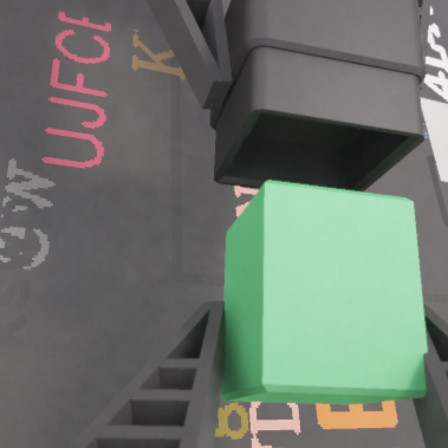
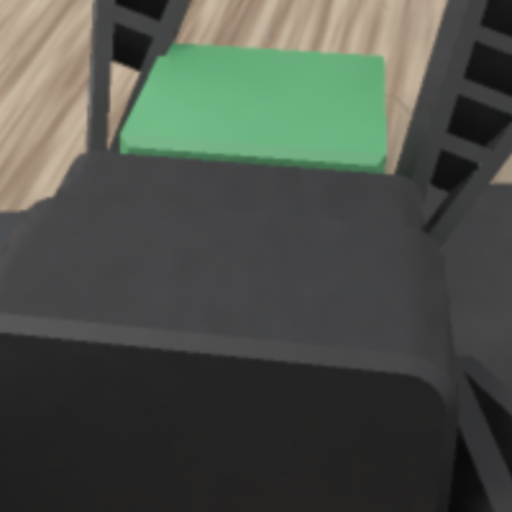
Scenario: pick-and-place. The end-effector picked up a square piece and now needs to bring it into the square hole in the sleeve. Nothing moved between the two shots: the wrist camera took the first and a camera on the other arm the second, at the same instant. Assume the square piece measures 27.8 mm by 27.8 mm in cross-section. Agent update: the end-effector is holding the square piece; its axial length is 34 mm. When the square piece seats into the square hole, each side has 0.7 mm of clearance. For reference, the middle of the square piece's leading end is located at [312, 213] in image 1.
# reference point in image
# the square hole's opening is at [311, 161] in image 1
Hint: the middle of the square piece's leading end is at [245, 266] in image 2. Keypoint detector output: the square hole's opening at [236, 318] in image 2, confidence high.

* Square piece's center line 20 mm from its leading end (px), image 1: [314, 317]
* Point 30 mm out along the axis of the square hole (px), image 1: [314, 310]
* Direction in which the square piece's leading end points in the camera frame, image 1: [0.01, -0.92, 0.39]
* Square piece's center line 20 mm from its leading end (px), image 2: [260, 190]
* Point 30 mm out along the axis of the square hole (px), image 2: [261, 193]
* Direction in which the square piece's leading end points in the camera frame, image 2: [-0.18, 0.35, -0.92]
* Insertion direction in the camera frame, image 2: [-0.18, 0.35, -0.92]
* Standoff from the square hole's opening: 11 mm
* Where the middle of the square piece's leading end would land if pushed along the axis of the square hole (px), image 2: [234, 319]
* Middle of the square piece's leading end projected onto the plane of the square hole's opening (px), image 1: [311, 161]
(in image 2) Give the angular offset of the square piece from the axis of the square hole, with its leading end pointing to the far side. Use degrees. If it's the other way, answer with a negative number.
0
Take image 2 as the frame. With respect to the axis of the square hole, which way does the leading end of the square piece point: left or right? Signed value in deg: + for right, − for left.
0
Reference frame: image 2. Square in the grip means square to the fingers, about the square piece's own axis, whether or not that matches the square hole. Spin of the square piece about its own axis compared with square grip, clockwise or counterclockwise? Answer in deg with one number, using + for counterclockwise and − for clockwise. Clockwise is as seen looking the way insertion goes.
-19
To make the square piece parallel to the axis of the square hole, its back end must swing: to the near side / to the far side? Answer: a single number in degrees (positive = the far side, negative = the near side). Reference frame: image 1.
0
